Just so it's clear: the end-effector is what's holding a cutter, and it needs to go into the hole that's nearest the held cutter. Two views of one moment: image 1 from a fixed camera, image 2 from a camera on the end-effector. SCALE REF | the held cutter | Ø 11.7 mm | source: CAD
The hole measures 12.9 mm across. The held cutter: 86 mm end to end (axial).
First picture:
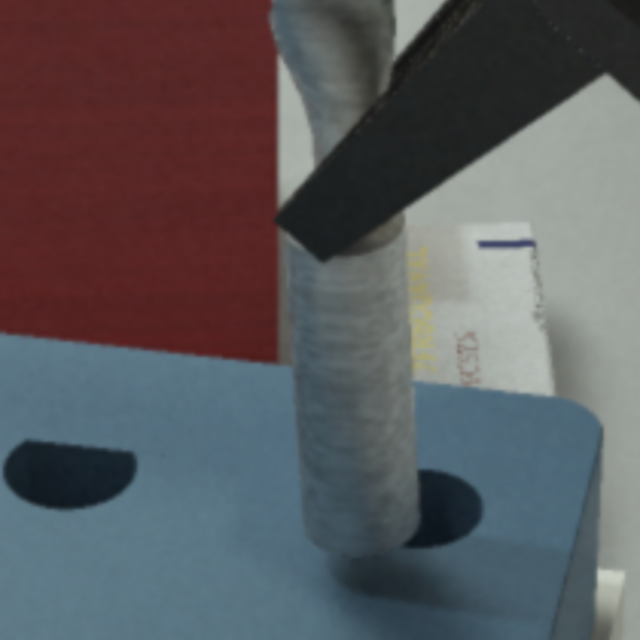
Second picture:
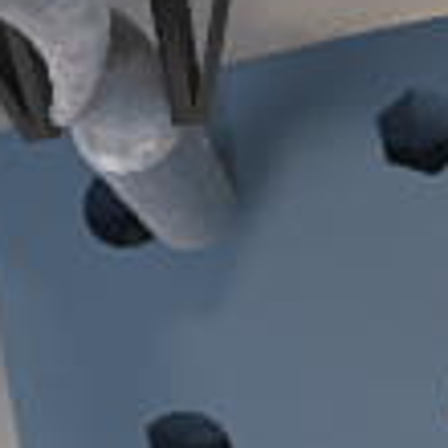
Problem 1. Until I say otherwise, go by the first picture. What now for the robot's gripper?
Tilt the cutter's top 3.0° to the right, pivoting on its lower end. Move the cutter 0.0059 m to the right and 0.0077 m away from the viewer. Then guide it straight in.
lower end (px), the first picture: (361, 529)
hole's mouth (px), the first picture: (420, 508)
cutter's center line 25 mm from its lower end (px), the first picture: (350, 326)
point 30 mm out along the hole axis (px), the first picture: (425, 267)
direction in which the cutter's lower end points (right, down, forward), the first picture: [-0.01, 0.86, 0.50]
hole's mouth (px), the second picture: (129, 202)
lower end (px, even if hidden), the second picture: (192, 208)
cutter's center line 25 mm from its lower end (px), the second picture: (153, 152)
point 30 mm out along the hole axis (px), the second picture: (64, 125)
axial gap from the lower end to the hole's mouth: 0.0035 m
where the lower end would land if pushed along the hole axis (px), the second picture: (197, 215)
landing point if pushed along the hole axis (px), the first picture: (361, 556)
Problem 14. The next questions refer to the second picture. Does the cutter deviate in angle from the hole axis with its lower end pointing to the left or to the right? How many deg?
1.2° left
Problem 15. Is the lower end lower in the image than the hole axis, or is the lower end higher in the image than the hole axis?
lower
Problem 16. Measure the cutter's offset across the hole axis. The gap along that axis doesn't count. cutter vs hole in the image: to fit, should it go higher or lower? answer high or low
high
